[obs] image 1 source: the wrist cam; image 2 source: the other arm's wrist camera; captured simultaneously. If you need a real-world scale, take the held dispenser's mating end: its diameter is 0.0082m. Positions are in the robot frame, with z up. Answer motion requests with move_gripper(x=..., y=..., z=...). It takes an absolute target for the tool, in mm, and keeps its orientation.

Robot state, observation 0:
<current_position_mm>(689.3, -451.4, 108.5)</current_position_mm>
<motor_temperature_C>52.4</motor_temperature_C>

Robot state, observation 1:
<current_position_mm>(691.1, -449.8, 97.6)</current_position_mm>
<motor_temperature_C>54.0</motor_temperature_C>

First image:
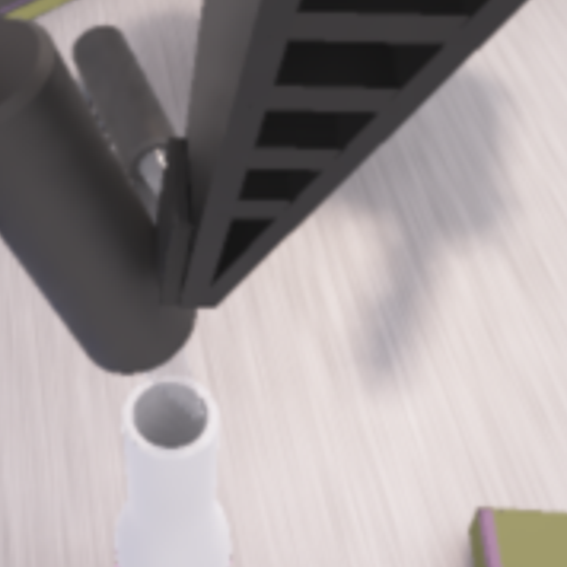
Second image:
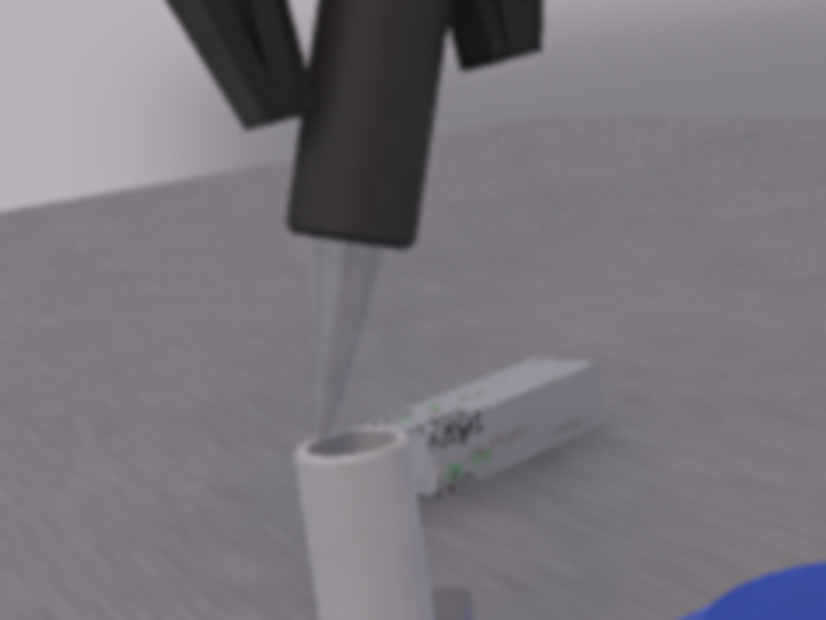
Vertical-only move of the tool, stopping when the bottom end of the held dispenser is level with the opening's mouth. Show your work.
Now at (691.1, -449.8, 97.6)
Move by (0.0, 0.0, -0.4)
x: 691.1 + 0.0 = 691.1
y: -449.8 + 0.0 = -449.8
z: 97.6 - 0.4 = 97.2
Answer: move_gripper(x=691.1, y=-449.8, z=97.2)
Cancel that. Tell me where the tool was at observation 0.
(689.3, -451.4, 108.5)
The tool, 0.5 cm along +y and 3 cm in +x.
move_gripper(x=721.1, y=-444.8, z=97.6)
